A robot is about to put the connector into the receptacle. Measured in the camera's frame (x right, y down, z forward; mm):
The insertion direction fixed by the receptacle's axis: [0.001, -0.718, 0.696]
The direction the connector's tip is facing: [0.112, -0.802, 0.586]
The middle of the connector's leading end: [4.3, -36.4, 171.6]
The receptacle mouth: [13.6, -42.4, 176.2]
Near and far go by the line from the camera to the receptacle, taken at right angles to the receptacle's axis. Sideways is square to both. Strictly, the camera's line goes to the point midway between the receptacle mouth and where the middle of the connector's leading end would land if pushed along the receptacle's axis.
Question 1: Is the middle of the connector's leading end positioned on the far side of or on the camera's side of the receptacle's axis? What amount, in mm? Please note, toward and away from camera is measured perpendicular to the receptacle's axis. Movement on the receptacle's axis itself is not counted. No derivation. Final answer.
0.1 mm to the far side

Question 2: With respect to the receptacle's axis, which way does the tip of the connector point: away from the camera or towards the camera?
Towards

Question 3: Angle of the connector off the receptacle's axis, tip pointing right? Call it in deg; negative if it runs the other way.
7

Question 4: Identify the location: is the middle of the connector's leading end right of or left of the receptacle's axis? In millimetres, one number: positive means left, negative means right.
9.3
